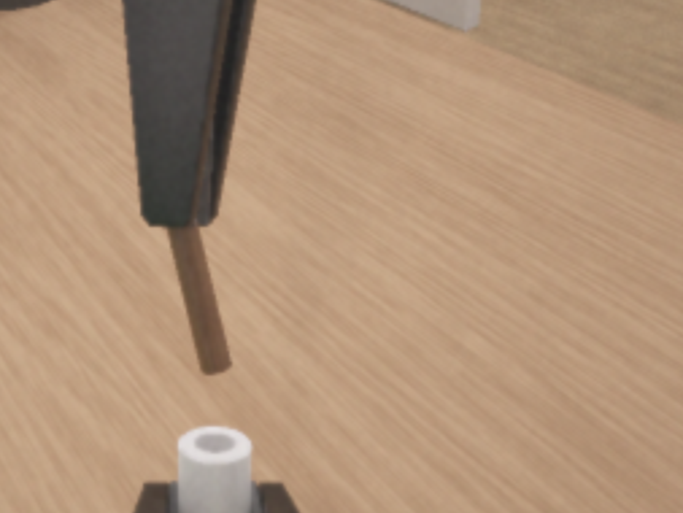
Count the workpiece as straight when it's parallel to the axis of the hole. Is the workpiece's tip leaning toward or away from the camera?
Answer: It's leaning toward the camera.
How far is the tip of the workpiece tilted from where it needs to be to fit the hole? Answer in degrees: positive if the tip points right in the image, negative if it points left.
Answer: +14°
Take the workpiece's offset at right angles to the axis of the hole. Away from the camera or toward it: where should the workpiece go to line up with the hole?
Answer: Toward it
